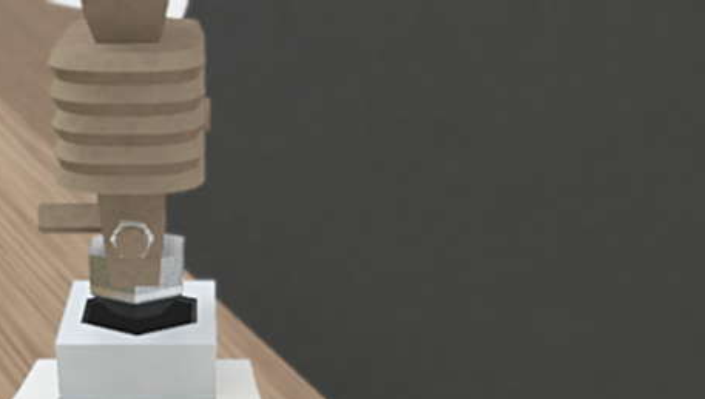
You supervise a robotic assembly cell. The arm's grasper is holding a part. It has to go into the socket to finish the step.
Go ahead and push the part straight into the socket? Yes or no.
Yes. It's lined up and straight, so slide it straight in.
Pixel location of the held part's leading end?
(138, 309)
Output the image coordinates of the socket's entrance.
(140, 310)
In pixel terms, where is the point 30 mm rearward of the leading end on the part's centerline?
(132, 78)
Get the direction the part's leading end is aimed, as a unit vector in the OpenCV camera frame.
[0.00, 0.90, 0.43]
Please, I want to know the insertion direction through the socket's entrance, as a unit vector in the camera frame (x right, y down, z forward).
[0.00, 0.90, 0.43]
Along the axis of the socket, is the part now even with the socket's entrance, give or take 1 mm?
yes
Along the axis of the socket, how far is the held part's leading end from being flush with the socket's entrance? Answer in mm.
0.2 mm
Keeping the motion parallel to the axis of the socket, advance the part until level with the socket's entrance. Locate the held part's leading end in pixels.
(138, 310)
